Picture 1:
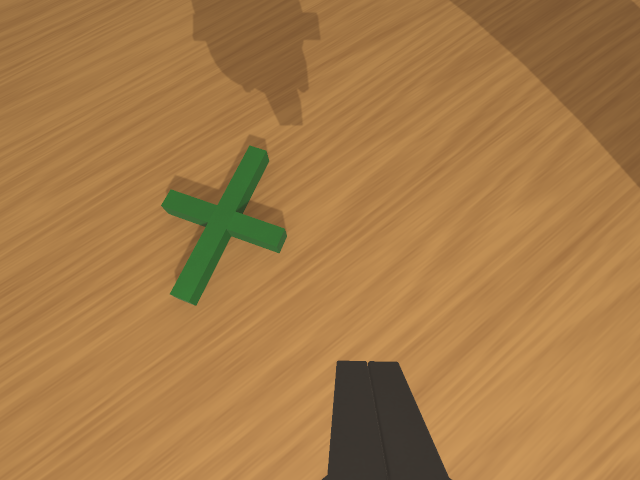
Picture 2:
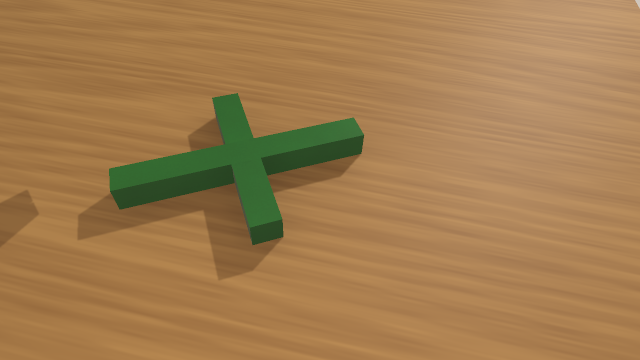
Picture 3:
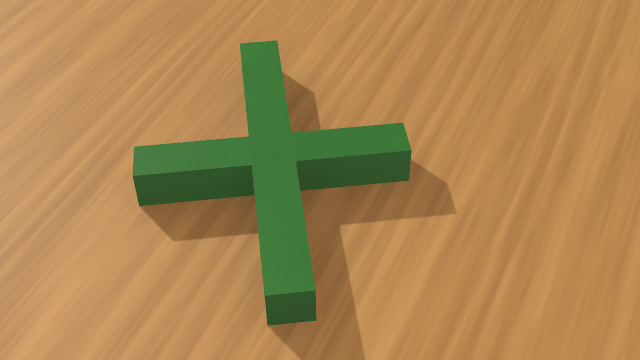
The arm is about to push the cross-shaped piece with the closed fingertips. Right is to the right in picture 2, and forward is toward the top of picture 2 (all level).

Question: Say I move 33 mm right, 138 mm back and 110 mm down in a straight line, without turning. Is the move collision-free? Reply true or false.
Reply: true
